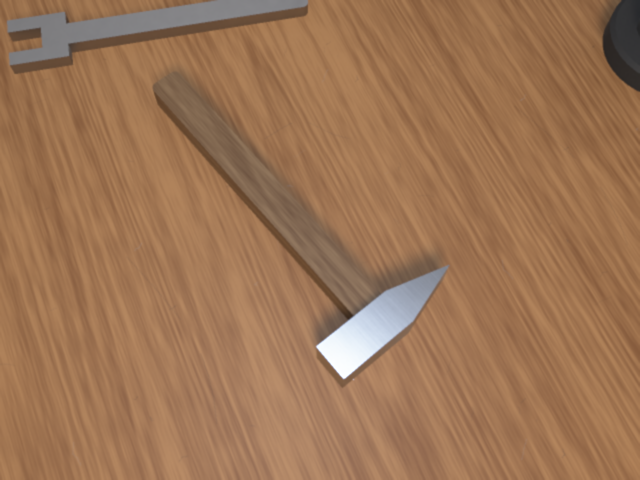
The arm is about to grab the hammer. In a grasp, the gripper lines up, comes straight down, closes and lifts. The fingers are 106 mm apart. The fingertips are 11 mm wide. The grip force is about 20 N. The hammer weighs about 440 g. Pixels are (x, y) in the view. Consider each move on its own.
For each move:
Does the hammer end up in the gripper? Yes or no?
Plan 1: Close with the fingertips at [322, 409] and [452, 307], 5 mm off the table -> No
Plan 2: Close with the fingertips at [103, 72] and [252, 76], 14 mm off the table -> No
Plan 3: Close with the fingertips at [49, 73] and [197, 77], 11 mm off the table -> No
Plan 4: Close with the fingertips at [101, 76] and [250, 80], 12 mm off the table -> No
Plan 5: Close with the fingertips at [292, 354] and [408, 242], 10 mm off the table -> Yes
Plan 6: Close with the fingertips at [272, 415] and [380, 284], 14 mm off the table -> Yes
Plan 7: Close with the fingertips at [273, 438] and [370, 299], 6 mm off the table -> No
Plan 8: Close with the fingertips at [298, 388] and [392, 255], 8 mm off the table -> Yes
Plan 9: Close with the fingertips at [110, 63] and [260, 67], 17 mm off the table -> No
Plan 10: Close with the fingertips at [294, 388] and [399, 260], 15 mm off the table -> Yes
